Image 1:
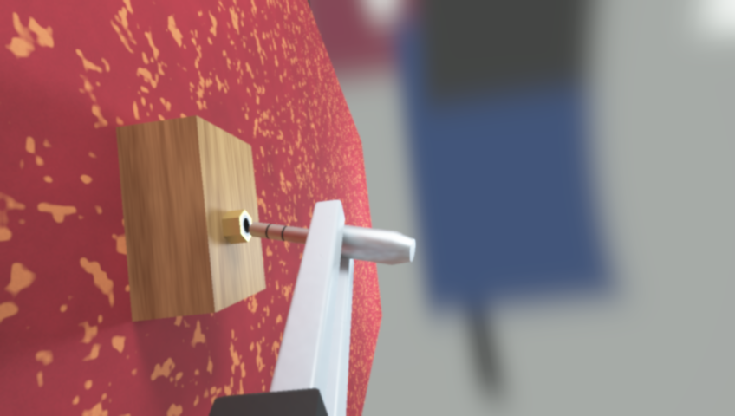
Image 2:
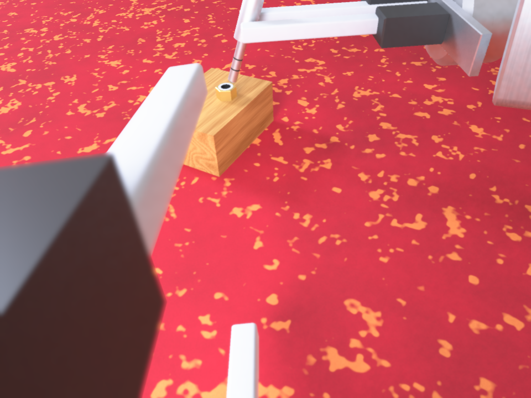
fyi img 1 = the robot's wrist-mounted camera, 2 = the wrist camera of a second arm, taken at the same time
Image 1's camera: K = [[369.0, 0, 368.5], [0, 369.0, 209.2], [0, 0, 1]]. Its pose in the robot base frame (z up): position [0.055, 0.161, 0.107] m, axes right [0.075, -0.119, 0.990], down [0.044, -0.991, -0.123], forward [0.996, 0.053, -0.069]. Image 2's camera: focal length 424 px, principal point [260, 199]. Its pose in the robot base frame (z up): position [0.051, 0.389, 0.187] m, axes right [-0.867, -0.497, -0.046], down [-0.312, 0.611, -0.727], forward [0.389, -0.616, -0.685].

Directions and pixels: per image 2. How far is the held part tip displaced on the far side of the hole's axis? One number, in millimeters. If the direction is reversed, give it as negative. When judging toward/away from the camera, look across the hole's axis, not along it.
-1.0
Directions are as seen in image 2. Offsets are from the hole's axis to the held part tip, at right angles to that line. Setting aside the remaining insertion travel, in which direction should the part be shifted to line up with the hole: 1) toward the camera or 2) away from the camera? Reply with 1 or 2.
2
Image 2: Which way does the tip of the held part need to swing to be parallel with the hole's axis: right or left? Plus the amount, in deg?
19.4 degrees right
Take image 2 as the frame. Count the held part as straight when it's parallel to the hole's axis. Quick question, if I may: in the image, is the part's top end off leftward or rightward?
It is off 19.4° rightward.
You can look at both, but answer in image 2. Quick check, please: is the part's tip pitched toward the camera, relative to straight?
Yes
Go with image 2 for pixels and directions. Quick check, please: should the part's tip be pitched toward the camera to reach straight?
No
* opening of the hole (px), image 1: [246, 225]
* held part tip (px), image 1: [251, 229]
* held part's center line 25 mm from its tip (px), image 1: [303, 235]
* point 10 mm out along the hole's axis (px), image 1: [268, 222]
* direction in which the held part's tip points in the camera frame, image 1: [-0.94, -0.09, 0.32]
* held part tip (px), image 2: [231, 81]
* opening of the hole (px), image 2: [225, 86]
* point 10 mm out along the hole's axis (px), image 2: [224, 73]
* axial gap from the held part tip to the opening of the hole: 4.0 mm
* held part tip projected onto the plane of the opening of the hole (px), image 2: [232, 86]
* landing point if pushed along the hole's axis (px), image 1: [242, 230]
